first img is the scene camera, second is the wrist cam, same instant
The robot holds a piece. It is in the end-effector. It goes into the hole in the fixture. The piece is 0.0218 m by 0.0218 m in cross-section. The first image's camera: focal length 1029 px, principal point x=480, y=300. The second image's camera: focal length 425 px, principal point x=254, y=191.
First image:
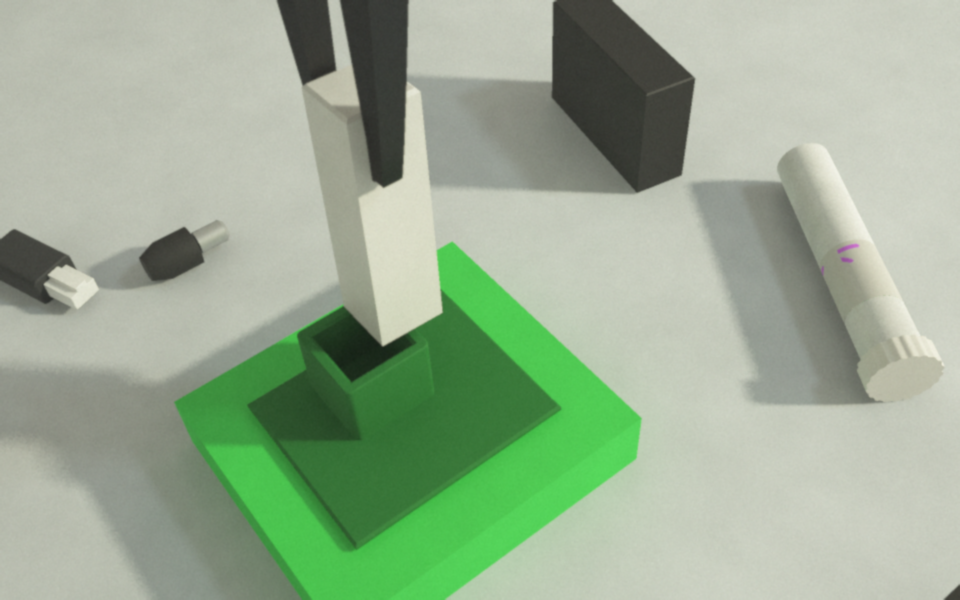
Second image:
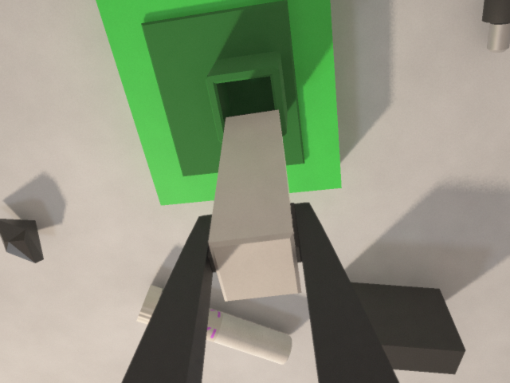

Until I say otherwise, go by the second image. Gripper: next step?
Tilt the piece's back end 4° left, pivoting on its tip. Move the piece 6.1 mm left and 11.6 mm toward the camera. Then guide it straight in.
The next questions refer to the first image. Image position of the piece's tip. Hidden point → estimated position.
x=393, y=311
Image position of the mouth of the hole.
x=361, y=338
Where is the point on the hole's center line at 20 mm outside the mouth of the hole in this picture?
x=352, y=295
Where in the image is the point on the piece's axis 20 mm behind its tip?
x=386, y=263
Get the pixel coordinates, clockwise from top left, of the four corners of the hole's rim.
x=311, y=334, x=371, y=299, x=412, y=342, x=350, y=380
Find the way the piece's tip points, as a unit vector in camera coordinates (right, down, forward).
[0.04, 0.71, 0.70]
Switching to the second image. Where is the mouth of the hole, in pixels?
x=247, y=107
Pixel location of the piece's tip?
x=256, y=136
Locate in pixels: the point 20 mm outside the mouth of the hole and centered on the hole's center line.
x=242, y=125
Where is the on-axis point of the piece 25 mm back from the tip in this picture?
x=256, y=165
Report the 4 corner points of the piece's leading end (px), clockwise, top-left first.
x=228, y=118, x=276, y=111, x=282, y=153, x=237, y=159
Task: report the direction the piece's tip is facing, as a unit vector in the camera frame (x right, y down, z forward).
[0.00, -0.55, 0.84]
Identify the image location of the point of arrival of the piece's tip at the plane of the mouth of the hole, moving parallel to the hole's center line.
x=256, y=135
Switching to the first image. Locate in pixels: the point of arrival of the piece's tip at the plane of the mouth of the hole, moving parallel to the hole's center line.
x=393, y=314
